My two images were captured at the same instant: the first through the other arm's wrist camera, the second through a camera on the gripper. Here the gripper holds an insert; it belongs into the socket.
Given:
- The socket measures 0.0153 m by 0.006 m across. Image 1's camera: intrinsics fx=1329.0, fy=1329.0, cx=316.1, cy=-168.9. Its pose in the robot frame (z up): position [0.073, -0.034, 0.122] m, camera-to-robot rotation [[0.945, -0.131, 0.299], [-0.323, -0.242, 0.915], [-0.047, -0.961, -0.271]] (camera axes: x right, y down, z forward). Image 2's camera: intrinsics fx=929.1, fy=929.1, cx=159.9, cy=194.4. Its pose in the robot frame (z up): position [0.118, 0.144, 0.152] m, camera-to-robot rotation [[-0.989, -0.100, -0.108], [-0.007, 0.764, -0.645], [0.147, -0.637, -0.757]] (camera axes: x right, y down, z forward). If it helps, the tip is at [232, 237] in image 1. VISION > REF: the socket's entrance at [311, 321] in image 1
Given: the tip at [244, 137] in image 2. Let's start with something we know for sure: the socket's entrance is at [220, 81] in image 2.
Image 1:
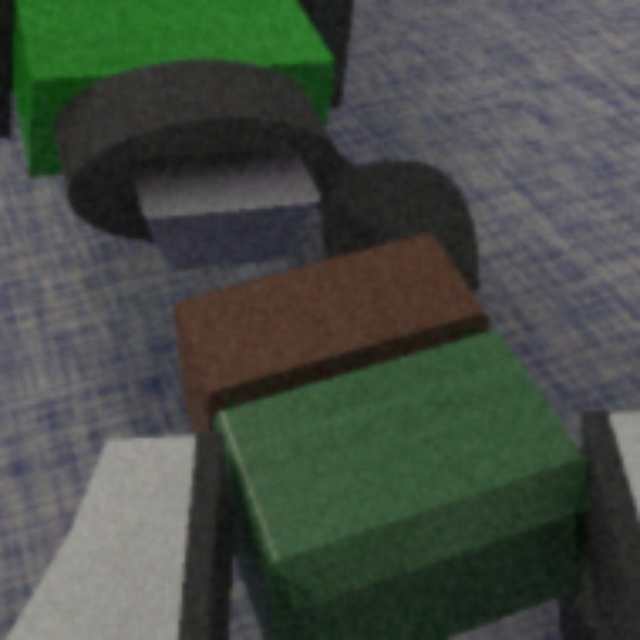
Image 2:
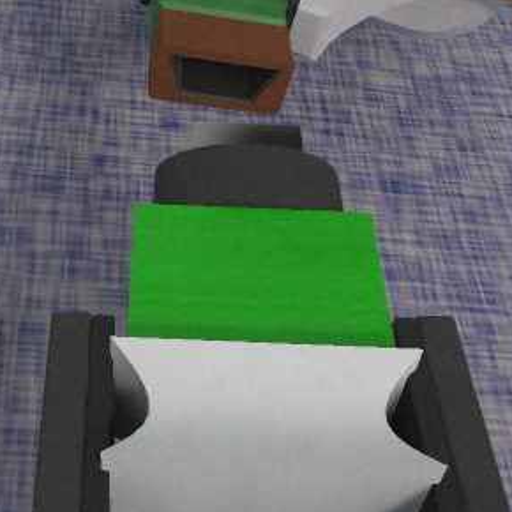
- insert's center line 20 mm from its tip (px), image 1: [181, 108]
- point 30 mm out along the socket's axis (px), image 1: [206, 110]
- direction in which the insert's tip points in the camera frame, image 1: [0.29, 0.33, -0.90]
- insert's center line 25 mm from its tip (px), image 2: [251, 279]
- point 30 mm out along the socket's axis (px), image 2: [233, 235]
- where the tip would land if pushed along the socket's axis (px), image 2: [238, 84]
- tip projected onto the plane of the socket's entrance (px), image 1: [275, 332]
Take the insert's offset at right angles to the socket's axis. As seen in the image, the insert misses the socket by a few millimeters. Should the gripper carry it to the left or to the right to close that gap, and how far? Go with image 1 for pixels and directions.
To the right, 2.6 mm
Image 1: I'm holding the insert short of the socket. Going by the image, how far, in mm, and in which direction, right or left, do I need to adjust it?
2.6 mm, right
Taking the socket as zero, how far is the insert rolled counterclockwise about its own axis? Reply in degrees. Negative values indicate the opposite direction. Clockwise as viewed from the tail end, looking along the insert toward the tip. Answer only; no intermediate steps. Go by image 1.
9
